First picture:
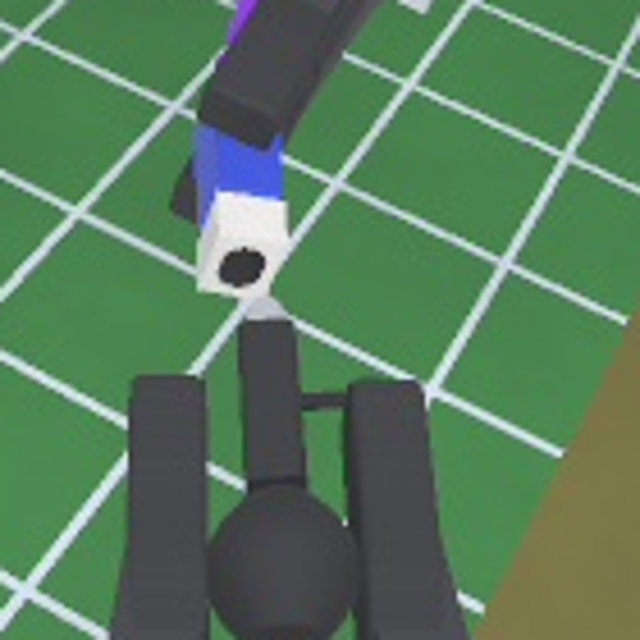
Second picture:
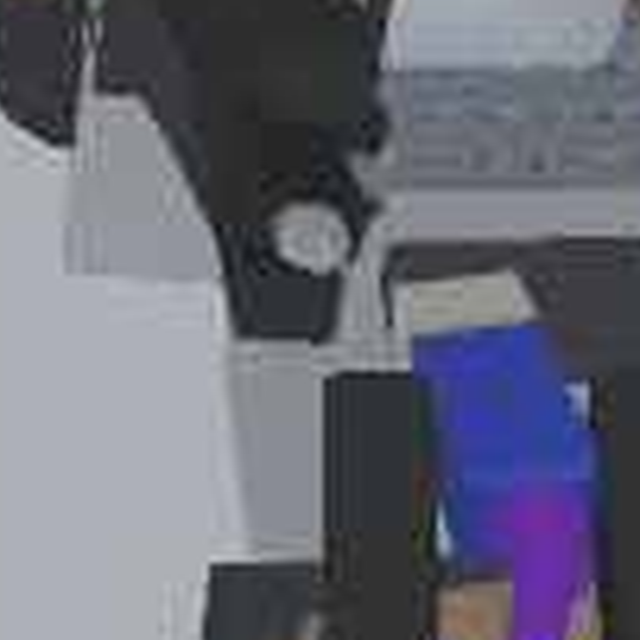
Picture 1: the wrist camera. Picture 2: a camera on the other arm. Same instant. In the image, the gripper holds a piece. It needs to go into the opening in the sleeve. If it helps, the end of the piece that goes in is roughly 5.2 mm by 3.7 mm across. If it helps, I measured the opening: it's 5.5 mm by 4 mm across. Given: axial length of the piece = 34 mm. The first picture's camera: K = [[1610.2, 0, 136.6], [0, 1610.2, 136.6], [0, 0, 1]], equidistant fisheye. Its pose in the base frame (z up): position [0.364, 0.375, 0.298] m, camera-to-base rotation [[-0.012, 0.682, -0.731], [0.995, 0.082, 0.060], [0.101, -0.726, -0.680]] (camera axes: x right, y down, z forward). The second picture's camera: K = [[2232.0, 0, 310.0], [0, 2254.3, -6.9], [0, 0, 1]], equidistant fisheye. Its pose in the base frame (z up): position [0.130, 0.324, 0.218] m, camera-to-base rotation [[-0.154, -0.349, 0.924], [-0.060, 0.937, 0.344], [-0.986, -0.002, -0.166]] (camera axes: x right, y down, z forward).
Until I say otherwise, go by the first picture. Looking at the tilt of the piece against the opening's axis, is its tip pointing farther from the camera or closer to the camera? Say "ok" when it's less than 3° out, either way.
ok
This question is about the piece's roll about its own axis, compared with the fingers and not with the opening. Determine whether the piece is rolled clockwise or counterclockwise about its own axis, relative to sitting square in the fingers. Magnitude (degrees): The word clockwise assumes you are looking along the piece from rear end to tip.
8.7° counterclockwise
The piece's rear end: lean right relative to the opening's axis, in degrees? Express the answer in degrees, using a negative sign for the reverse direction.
0.7
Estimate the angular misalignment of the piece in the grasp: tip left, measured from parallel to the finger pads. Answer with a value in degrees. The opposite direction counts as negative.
0.8
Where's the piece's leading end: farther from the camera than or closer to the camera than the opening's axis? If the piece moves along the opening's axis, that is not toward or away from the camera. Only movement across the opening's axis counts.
Closer
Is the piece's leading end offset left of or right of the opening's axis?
Right
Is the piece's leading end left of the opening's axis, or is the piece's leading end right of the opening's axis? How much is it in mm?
2.0 mm right
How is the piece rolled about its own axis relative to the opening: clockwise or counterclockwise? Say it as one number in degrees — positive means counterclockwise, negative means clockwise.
20.3
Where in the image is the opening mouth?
(241, 267)
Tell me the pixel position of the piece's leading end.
(265, 306)
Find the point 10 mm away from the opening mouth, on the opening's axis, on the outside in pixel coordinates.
(244, 348)
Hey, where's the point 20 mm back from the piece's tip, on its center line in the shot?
(277, 494)
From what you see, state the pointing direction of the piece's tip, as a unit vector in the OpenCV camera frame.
[0.00, -0.70, 0.72]
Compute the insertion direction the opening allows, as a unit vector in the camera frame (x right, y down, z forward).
[0.01, -0.70, 0.72]
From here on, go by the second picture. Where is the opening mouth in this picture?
(455, 324)
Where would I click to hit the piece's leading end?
(318, 257)
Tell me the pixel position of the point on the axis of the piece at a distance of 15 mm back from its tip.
(291, 170)
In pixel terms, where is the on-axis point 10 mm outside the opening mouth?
(428, 256)
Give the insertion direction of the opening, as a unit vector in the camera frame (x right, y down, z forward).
[0.13, 0.35, -0.93]
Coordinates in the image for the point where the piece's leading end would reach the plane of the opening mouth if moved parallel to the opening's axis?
(342, 334)
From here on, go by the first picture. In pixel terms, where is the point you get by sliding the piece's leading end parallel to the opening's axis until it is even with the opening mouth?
(260, 215)
